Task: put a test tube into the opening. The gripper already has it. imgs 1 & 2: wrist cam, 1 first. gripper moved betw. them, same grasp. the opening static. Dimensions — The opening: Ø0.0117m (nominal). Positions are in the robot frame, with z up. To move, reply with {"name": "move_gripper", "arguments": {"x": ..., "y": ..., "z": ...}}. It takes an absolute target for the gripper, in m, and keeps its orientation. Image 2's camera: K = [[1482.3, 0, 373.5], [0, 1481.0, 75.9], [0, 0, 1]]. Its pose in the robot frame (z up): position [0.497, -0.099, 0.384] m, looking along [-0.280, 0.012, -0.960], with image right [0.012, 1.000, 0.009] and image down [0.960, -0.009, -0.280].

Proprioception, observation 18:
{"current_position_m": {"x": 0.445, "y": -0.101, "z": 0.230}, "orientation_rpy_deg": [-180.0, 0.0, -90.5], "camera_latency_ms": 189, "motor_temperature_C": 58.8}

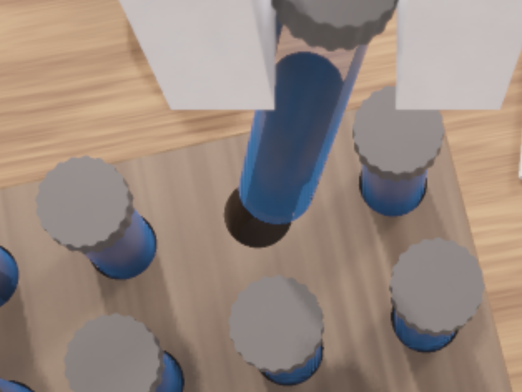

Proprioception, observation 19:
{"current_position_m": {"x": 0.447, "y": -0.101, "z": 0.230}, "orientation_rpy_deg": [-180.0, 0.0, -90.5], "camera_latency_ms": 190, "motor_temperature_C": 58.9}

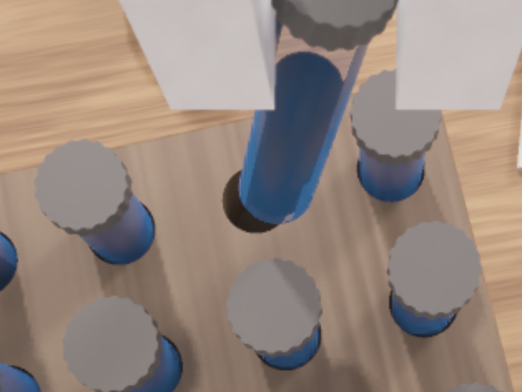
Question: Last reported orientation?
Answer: [-180.0, 0.0, -90.5]

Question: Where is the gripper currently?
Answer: {"x": 0.447, "y": -0.101, "z": 0.230}

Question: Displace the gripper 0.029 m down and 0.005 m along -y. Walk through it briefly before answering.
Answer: Now at {"x": 0.447, "y": -0.101, "z": 0.230}
Move by {"x": 0.000, "y": -0.005, "z": -0.029}
x: 0.447 + 0.000 = 0.447
y: -0.101 - 0.005 = -0.106
z: 0.230 - 0.029 = 0.201
Answer: {"name": "move_gripper", "arguments": {"x": 0.447, "y": -0.106, "z": 0.201}}

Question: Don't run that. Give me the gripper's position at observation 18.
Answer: {"x": 0.445, "y": -0.101, "z": 0.230}
